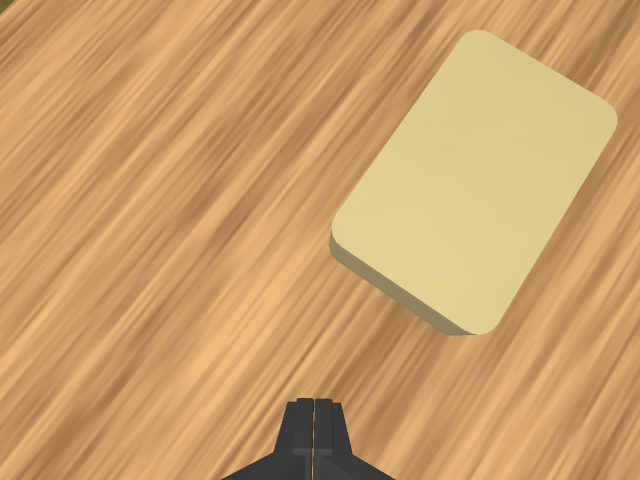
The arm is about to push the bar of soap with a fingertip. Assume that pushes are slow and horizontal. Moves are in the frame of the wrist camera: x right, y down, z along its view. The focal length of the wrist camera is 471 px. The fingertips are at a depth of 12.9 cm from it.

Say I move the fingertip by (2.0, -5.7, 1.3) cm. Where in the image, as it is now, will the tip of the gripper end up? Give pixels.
(382, 212)

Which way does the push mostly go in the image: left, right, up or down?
up

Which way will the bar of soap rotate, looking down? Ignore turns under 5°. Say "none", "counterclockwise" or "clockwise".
clockwise
